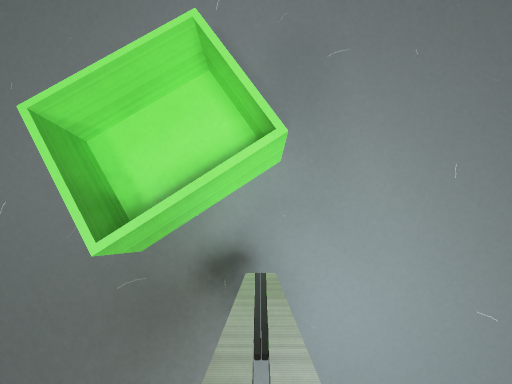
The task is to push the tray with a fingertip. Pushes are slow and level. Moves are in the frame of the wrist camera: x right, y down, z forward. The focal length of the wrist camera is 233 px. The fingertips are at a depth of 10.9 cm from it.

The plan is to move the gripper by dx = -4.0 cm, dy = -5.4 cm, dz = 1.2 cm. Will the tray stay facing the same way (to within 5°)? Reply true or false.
true

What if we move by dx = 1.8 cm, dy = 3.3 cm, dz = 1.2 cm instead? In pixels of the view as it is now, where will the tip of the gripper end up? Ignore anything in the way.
[295, 331]

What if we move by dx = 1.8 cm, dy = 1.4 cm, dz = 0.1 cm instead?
[298, 304]
